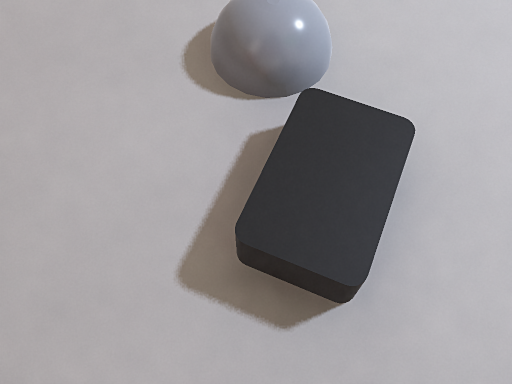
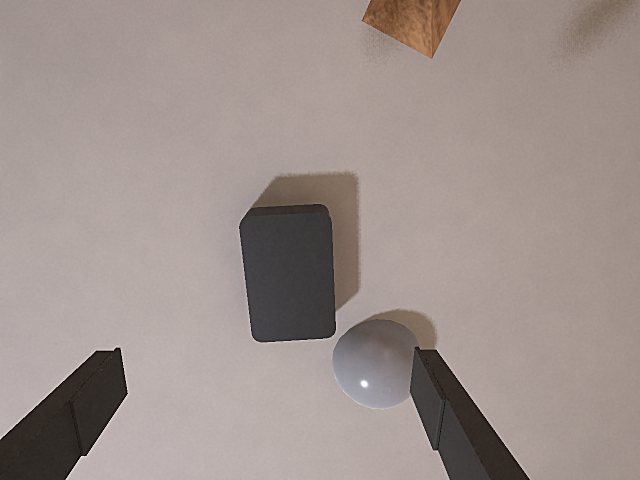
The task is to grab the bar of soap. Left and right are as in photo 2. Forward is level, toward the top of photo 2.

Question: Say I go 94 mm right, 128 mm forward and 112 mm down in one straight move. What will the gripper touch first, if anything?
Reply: Nothing
